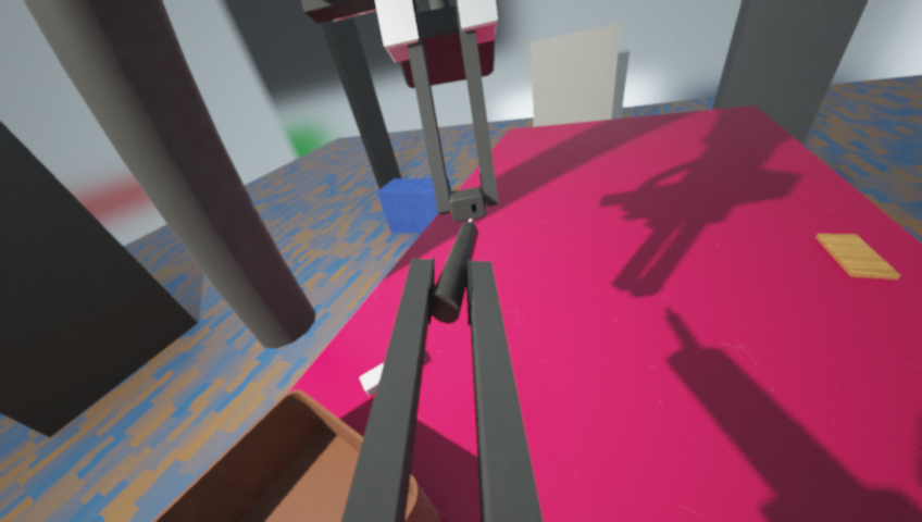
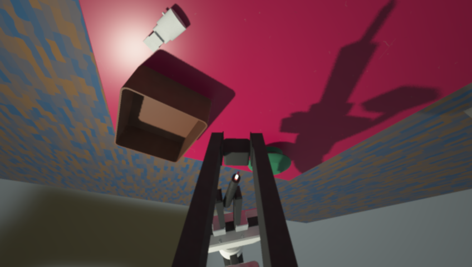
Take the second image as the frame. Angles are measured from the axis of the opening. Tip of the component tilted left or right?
Right
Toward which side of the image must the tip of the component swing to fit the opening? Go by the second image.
Left
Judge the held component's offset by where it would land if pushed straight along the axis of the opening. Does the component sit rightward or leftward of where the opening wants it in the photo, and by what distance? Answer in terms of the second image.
Leftward, 1.6 mm
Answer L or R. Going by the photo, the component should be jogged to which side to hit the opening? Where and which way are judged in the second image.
R
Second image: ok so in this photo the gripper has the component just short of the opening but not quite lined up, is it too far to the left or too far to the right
too far to the left
